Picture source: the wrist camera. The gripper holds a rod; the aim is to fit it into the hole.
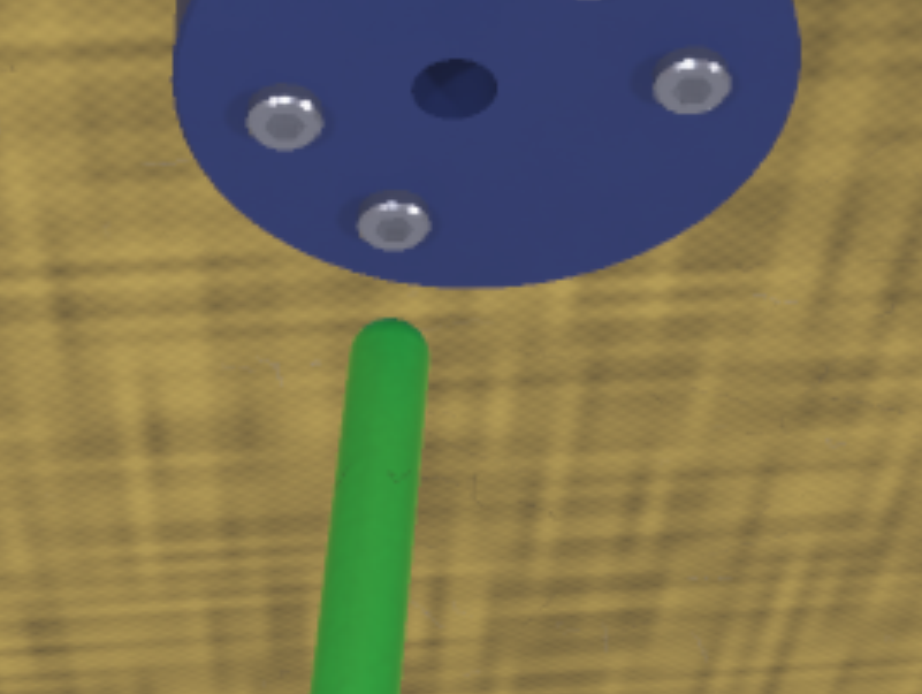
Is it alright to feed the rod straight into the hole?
Not yet. Swing the rod's tail end 6 degrees right, pivoting on its leading end. Move the rod 4.7 mm right and 4.6 mm to the near side. Then slide it straight in.
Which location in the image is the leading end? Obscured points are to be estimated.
(392, 327)
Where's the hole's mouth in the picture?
(454, 89)
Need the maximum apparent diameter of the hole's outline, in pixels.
85
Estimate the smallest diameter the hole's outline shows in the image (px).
60
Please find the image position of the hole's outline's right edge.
(497, 87)
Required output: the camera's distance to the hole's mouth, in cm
16.3 cm
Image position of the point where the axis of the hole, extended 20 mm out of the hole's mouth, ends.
(465, 317)
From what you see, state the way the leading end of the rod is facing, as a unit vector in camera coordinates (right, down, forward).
[0.08, -0.78, 0.62]
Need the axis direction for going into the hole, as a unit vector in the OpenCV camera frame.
[-0.02, -0.78, 0.63]
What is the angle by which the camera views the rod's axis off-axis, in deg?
52
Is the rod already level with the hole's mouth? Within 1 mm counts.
No
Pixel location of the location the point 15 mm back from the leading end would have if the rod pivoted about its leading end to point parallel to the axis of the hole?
(397, 517)
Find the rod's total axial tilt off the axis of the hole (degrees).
6
